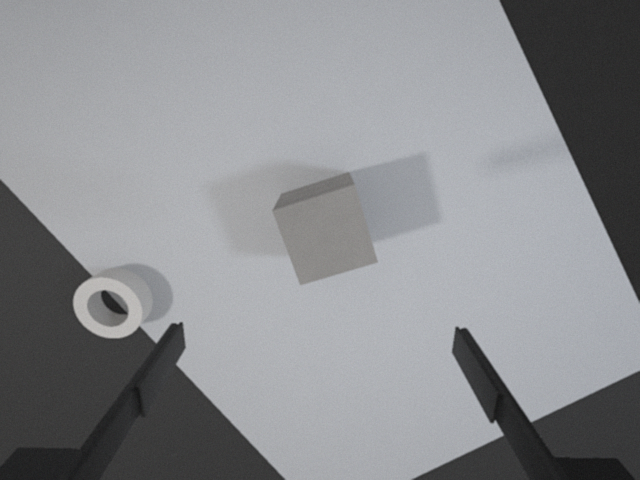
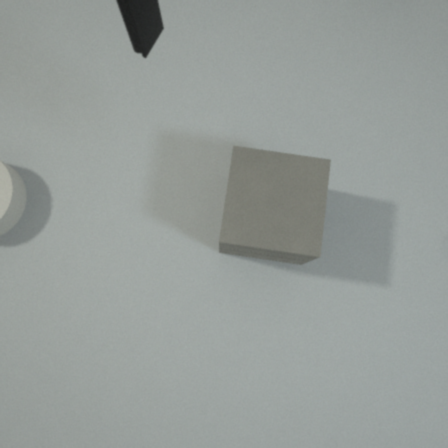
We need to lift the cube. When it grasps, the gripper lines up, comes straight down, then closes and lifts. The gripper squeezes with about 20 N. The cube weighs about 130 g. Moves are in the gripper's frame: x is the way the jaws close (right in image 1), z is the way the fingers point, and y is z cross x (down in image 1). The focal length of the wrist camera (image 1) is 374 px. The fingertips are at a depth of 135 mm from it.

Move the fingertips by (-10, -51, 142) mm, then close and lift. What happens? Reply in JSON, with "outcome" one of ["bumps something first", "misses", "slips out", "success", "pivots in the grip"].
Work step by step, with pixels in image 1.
Open fingertips: (235, 152) and (378, 154)
Their height above the table: 17 mm
Way in: clear.
Between the pads: nothing. They close 9 mm to the side of it.
Answer: {"outcome": "misses"}
